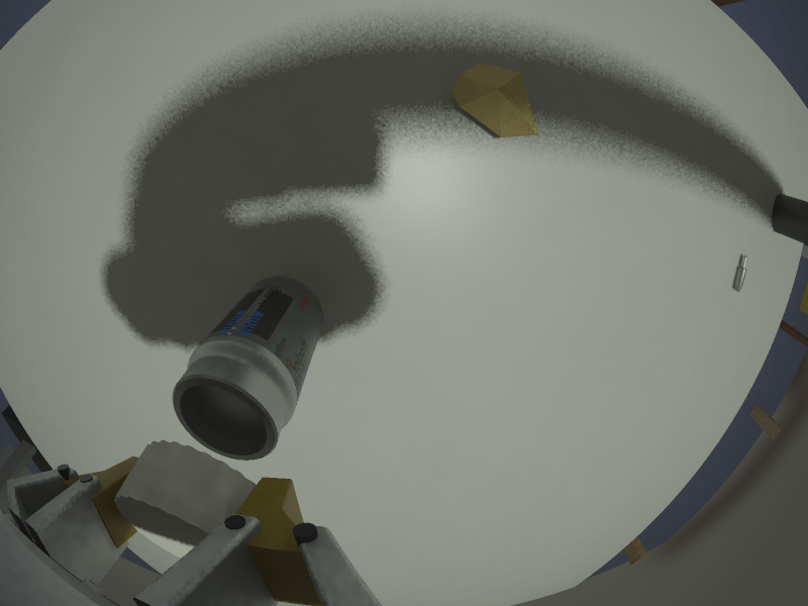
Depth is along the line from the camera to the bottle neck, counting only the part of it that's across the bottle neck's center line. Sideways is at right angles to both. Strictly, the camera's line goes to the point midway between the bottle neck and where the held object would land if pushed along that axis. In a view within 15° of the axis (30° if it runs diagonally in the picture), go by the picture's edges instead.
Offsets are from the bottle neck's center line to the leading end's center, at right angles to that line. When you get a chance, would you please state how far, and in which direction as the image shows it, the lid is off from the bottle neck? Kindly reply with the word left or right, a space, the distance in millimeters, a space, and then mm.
right 4.2 mm
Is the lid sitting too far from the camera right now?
Yes
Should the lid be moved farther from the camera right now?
No
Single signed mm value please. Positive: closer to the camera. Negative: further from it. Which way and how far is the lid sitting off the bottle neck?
-8.4
